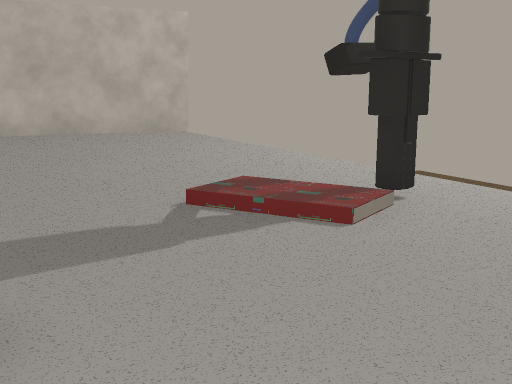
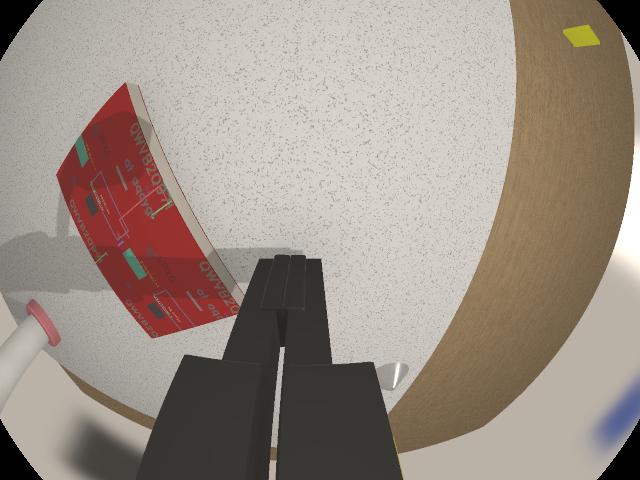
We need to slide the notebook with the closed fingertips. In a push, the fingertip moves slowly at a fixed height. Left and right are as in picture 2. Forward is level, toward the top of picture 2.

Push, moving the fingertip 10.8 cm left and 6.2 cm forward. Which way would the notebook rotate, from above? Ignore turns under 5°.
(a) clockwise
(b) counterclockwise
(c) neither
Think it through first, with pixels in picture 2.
The push goes from [291, 272] to [113, 177].
In picture 2, it goes mostly left.
The center of mass is at [129, 231].
The push's line passes above the center of mass.
Pushing left, above the center of mass, turns it counterclockwise.
Answer: b

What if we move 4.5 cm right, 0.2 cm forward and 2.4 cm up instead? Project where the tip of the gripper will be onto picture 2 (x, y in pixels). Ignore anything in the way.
[386, 292]
